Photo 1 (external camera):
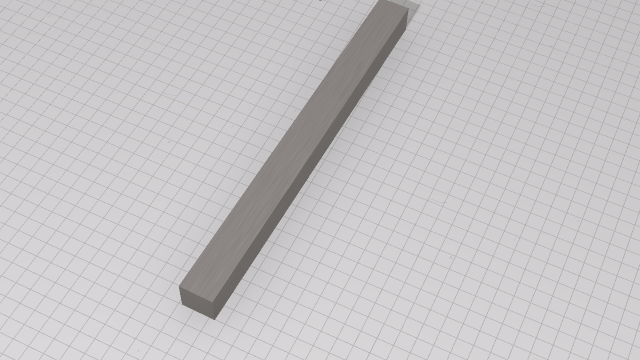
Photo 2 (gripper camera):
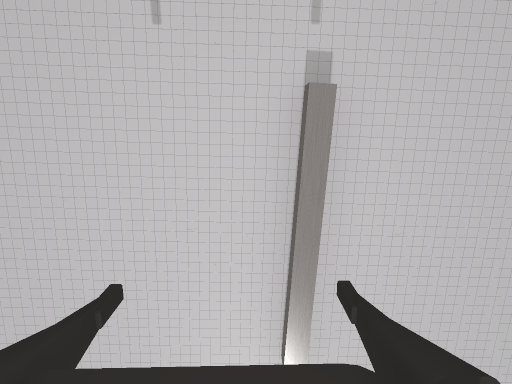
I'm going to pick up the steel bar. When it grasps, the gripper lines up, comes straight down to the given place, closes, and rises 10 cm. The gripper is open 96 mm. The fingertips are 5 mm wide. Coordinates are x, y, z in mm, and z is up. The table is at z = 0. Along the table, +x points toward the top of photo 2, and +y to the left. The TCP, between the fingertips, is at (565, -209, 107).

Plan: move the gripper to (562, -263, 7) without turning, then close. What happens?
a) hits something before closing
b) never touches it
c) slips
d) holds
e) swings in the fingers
d

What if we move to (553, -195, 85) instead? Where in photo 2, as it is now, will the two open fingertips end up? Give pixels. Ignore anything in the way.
(116, 290) and (298, 287)

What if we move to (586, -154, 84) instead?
(31, 231) and (220, 228)

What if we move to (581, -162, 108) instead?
(9, 260) and (233, 256)
